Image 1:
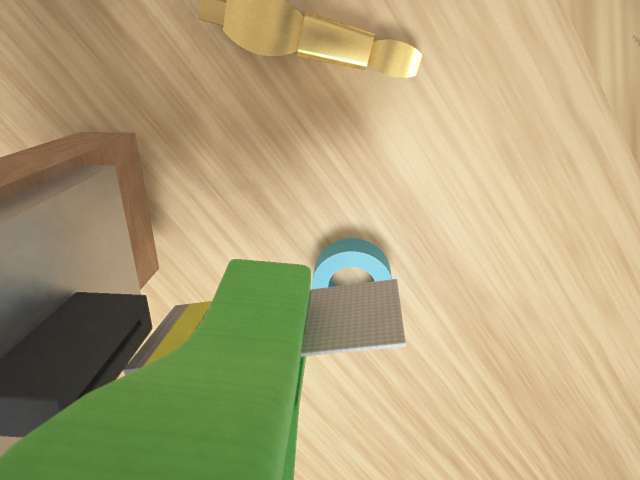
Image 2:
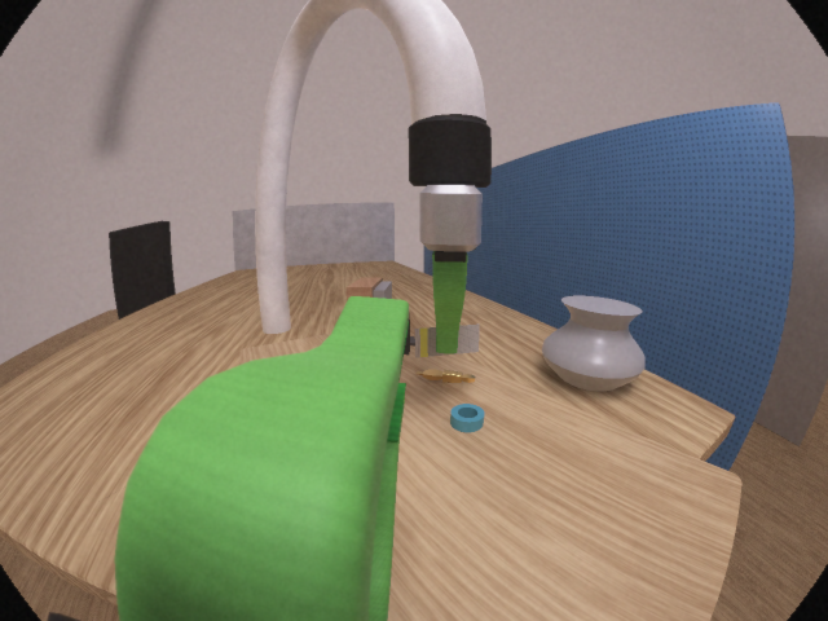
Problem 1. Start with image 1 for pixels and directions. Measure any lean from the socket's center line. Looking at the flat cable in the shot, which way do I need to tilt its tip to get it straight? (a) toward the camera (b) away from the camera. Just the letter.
a
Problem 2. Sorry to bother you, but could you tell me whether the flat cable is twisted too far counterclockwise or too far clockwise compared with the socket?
Clockwise
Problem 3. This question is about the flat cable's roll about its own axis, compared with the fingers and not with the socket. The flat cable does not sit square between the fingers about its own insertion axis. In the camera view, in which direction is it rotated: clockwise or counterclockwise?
Clockwise
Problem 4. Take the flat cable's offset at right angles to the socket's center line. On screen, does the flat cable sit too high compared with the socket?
Yes
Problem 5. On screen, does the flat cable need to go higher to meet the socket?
No
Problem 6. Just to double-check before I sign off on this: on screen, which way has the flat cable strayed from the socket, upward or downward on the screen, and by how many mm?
Upward, 4.7 mm
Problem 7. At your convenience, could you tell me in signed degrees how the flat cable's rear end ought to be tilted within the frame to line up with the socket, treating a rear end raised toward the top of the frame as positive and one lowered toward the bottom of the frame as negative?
-8°
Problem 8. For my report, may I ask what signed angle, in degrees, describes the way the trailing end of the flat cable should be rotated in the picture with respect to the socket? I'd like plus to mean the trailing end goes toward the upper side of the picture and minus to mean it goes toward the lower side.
-8°
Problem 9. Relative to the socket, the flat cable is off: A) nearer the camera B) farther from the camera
B
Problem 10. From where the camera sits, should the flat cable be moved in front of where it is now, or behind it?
in front
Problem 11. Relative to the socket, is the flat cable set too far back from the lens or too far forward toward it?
Too far back from the lens, 6.3 mm.
